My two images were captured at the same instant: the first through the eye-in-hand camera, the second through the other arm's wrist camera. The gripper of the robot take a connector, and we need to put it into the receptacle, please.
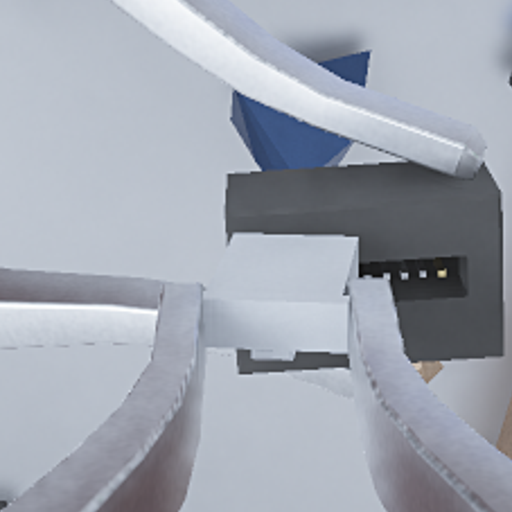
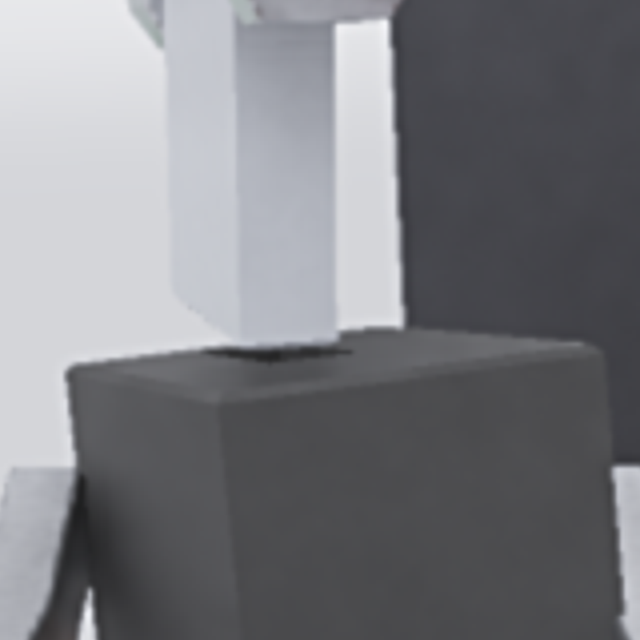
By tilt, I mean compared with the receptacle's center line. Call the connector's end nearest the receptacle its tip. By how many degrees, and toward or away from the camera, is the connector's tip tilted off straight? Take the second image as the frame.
8 degrees, away from the camera.
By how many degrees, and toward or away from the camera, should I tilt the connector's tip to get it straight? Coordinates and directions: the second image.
8 degrees, toward the camera.
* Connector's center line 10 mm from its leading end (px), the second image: (246,105)
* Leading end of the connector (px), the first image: (296,254)
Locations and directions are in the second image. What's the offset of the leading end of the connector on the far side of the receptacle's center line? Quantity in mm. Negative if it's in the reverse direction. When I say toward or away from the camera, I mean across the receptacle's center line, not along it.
-12.4
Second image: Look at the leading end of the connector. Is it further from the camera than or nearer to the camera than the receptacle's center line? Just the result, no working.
Nearer
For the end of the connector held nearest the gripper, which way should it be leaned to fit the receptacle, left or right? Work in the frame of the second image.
left
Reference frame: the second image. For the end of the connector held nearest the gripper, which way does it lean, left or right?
right
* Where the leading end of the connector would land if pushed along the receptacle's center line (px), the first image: (296,246)
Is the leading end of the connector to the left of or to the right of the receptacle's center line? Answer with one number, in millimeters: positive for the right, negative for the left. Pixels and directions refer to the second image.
-1.0
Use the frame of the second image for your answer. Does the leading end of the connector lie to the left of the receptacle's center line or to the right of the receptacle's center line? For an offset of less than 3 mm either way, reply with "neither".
neither
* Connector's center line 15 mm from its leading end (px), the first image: (276,311)
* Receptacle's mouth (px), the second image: (274,352)
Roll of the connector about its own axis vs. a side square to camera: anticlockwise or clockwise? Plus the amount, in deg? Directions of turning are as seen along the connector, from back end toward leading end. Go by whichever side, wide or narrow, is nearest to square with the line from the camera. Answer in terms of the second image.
Anticlockwise, 15°
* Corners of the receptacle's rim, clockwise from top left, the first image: (343,263), (467,255), (468,296), (345,305)
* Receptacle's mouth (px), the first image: (406,280)
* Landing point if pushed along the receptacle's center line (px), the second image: (256,374)
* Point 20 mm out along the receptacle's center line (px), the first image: (427,351)
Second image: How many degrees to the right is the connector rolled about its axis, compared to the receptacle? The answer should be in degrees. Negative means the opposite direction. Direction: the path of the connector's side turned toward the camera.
-3
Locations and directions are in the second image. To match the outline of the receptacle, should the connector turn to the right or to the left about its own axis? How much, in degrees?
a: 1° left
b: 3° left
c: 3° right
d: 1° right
c
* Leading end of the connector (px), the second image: (250,321)
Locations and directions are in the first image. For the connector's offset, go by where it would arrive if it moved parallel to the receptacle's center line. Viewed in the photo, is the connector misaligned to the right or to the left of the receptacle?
Left
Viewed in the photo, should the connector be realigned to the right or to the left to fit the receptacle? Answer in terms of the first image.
Right
